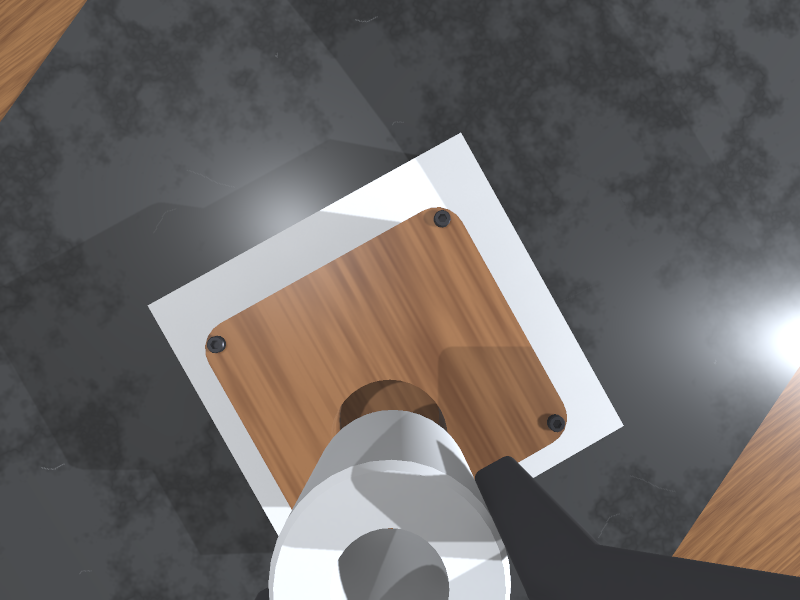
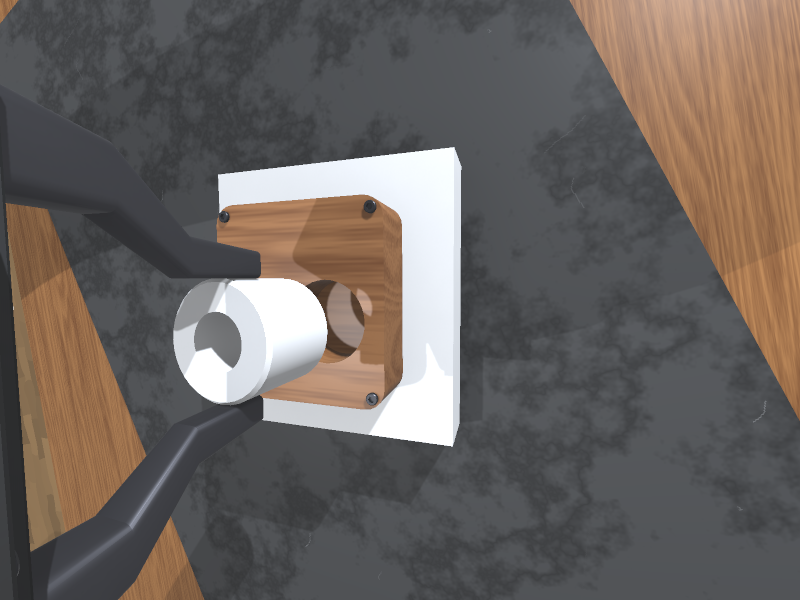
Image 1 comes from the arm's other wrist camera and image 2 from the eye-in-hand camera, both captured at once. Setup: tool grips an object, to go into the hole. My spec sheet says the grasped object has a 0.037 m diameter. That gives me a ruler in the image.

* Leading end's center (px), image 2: (283, 329)
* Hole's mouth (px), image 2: (325, 321)
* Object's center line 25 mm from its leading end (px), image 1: (390, 570)
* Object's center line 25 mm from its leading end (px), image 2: (227, 340)
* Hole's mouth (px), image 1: (389, 438)
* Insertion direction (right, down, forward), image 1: [-0.02, 0.00, 1.00]
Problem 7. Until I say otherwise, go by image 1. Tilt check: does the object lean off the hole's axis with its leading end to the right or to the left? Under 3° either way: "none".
none
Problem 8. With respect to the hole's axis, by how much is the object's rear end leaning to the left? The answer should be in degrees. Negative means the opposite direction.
1
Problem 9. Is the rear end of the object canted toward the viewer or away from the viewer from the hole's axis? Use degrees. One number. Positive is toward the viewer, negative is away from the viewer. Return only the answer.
3
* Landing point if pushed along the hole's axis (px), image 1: (392, 436)
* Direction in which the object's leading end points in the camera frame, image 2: [0.33, -0.05, 0.94]
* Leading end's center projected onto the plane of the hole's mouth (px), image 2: (325, 319)
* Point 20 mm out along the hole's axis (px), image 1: (388, 468)
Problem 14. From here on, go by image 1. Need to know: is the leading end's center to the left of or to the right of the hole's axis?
Right
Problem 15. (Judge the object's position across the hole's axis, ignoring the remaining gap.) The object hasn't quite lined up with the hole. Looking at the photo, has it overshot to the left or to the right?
It has overshot to the right.
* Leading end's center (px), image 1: (392, 489)
